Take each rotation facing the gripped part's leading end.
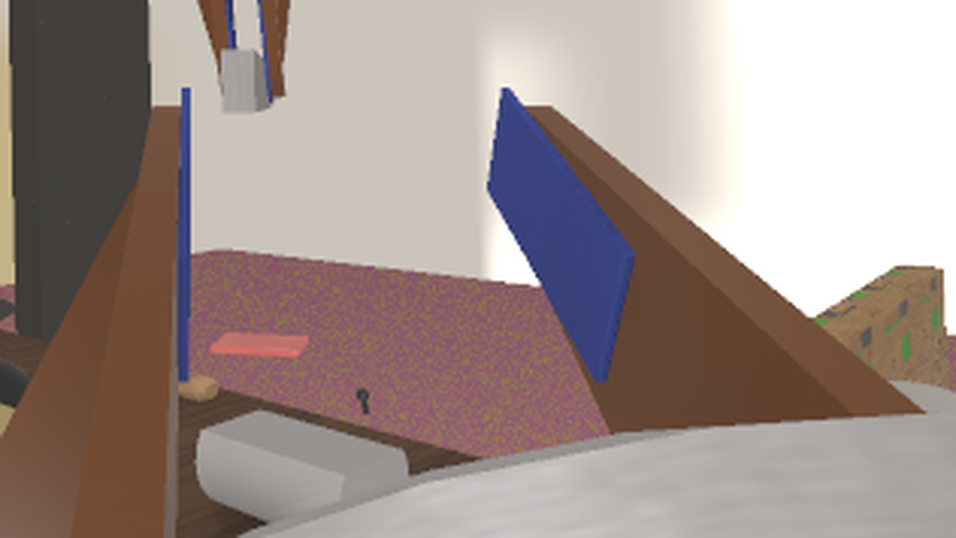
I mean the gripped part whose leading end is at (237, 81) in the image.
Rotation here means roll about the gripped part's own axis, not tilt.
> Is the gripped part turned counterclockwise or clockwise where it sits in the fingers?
clockwise
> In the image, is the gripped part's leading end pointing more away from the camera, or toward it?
toward
